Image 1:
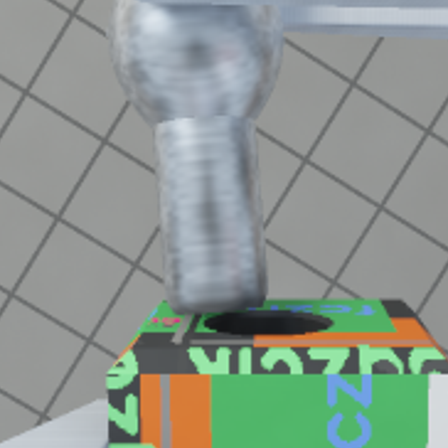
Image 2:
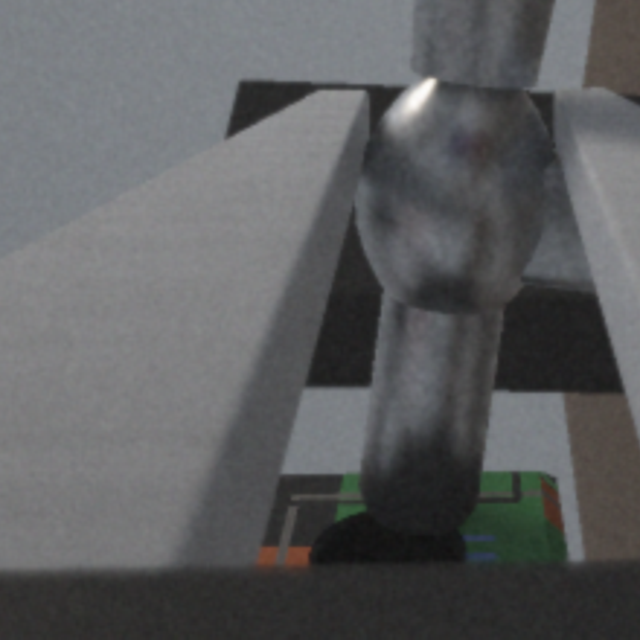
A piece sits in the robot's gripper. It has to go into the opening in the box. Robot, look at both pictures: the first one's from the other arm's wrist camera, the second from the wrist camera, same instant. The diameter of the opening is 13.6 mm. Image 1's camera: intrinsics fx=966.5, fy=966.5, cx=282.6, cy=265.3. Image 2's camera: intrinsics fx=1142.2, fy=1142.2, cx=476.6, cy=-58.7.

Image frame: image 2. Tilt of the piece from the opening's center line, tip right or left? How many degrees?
left, 8.3°

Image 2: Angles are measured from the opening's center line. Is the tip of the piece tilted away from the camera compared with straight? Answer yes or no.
no

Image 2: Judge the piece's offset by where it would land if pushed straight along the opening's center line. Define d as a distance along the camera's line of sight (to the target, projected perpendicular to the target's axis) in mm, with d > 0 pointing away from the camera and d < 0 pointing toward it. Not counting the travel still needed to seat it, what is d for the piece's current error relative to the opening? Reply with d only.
6

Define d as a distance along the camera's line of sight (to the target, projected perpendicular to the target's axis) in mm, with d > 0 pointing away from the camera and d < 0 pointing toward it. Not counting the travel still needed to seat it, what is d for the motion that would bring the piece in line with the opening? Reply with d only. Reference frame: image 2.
-6

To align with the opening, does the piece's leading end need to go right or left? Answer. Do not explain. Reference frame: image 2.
left

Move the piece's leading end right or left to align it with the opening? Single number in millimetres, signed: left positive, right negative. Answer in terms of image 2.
+3
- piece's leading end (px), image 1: (218, 310)
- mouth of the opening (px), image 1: (268, 322)
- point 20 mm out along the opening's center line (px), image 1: (268, 143)
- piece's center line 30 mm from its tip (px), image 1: (197, 50)
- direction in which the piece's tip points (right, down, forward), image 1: [0.08, 1.00, 0.00]
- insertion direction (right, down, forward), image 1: [0.00, 0.99, 0.14]
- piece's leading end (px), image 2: (416, 507)
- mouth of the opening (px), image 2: (387, 553)
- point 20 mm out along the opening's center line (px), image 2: (384, 348)
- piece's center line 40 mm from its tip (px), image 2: (469, 106)
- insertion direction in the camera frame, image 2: [0.01, 1.00, 0.10]
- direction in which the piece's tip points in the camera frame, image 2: [-0.13, 0.99, 0.02]
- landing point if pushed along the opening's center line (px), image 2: (416, 516)
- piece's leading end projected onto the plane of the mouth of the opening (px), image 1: (218, 318)
